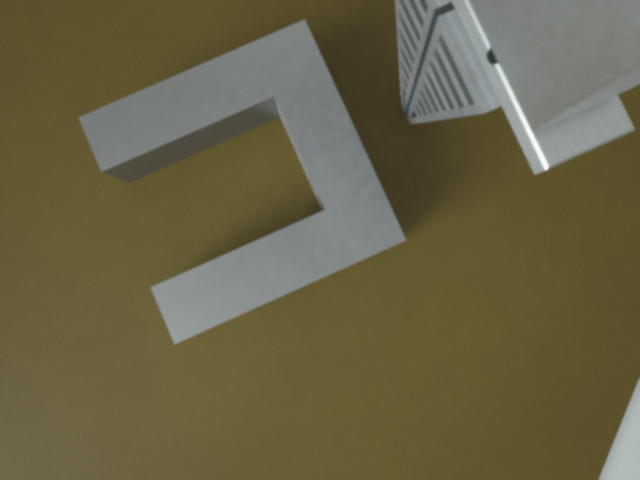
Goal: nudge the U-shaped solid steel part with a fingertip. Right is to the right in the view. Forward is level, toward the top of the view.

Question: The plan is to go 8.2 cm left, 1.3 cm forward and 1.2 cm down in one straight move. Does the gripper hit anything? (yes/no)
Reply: yes
